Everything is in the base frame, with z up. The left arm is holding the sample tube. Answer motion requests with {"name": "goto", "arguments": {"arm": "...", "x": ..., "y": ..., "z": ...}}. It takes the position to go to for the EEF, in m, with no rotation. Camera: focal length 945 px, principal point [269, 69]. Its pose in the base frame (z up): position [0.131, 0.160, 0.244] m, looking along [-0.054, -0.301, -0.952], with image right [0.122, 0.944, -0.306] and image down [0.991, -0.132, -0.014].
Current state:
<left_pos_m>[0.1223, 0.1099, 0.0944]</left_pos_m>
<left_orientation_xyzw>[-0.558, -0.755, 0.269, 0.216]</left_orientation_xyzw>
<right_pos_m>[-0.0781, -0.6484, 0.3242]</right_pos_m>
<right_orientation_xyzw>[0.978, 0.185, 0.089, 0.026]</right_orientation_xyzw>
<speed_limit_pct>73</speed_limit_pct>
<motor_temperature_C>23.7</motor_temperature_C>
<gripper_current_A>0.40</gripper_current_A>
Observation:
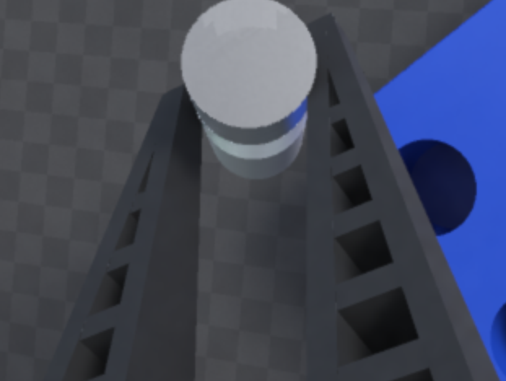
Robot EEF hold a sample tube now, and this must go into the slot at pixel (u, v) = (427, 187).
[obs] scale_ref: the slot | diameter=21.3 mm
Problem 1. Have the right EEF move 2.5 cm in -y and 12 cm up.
{"name": "goto", "arguments": {"arm": "right", "x": -0.0781, "y": -0.6734, "z": 0.4442}}
